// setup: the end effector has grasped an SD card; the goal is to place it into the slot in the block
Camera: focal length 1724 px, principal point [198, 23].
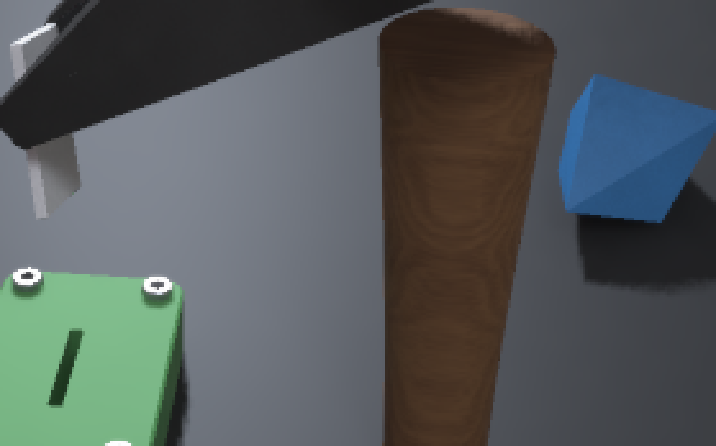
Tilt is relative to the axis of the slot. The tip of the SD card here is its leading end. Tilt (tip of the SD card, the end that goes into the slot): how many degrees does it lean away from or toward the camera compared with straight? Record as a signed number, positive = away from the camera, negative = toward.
-19°
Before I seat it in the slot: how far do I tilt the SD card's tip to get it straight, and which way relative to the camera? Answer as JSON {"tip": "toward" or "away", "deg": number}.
{"tip": "away", "deg": 19}
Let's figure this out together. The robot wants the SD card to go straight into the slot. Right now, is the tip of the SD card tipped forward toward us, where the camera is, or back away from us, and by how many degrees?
Forward toward us, 19 degrees.
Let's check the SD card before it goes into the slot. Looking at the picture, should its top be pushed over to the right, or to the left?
Right
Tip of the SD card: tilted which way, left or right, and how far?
7° to the right
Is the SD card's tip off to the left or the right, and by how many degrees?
The right, 7°
